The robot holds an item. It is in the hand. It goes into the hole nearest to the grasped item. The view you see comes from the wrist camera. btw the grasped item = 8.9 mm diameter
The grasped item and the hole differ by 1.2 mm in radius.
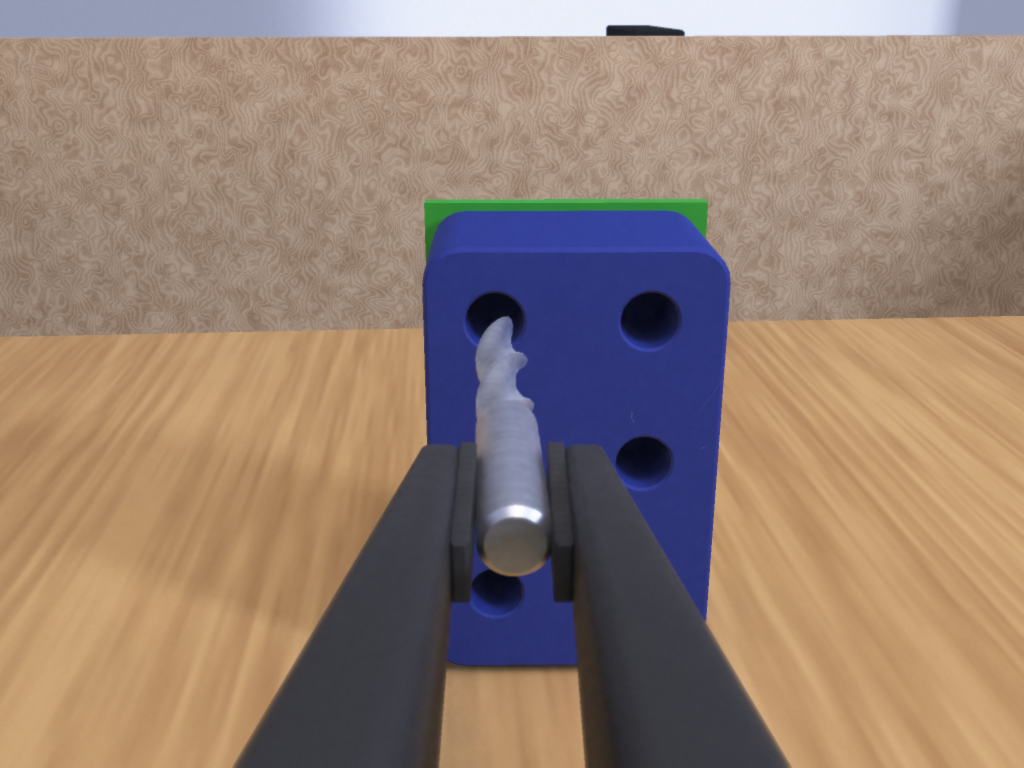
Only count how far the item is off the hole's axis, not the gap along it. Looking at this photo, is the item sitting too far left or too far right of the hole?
It's sitting too far right.
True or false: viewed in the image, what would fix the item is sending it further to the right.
False
